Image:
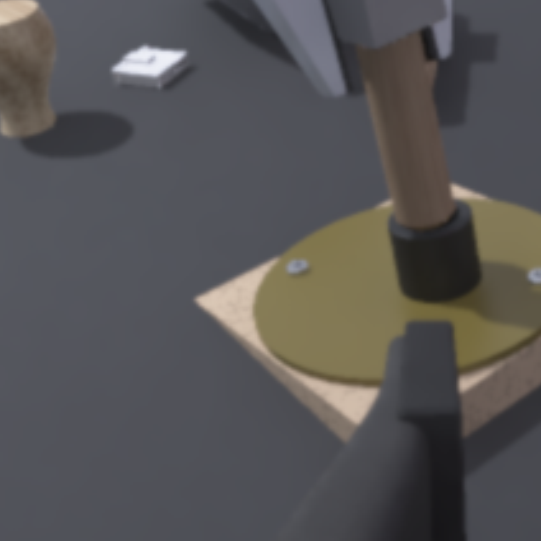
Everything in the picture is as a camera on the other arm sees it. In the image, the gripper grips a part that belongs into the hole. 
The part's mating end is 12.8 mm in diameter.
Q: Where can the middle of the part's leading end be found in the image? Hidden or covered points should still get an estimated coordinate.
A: (426, 219)
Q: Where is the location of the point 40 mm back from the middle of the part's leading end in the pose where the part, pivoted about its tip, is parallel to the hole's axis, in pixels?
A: (395, 39)
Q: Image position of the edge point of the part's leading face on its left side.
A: (406, 223)
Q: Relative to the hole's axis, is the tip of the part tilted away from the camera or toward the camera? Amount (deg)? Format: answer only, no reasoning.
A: away, 1°
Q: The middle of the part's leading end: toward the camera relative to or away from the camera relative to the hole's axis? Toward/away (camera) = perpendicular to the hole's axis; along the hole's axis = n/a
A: toward
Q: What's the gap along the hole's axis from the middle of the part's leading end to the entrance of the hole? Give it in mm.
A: 2 mm
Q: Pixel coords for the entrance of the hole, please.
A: (429, 215)
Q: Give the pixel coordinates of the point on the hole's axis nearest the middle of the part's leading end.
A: (427, 205)
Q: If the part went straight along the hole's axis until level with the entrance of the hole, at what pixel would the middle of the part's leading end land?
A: (428, 229)
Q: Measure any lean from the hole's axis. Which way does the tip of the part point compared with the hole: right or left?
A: Right
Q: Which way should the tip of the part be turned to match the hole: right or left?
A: Left
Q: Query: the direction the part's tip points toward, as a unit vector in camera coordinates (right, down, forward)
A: [0.20, 0.92, 0.33]
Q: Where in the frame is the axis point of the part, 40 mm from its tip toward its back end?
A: (388, 42)
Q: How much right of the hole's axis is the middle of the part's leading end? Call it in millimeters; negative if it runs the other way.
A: -1
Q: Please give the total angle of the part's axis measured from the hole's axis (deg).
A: 2°
